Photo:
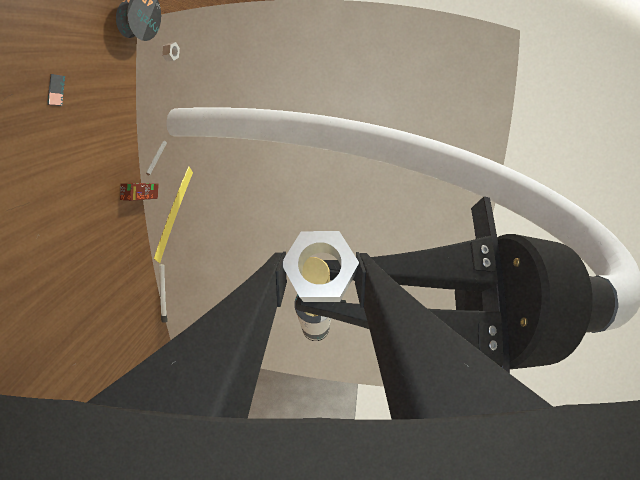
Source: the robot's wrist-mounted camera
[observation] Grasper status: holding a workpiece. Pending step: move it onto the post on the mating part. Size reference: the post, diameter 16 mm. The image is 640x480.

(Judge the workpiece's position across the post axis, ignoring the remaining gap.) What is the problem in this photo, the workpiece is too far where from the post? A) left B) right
B
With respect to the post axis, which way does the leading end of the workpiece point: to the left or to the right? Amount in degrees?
4 degrees right
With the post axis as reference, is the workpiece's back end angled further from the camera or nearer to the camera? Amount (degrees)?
5 degrees nearer
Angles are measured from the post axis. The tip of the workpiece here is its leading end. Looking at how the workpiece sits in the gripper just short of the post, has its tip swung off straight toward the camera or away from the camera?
Its tip has swung 5° away from the camera.
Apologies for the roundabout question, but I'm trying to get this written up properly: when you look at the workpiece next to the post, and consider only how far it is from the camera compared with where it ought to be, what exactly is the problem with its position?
It's too close to the camera
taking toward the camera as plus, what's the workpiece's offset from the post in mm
+1 mm
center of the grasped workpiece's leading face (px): [321, 271]
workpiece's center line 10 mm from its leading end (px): [320, 265]
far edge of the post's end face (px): [311, 257]
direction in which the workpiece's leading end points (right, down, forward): [0.06, 0.32, 0.94]
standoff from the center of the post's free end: 4 mm
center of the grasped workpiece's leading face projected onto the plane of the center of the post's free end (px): [321, 274]
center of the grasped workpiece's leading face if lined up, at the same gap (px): [311, 270]
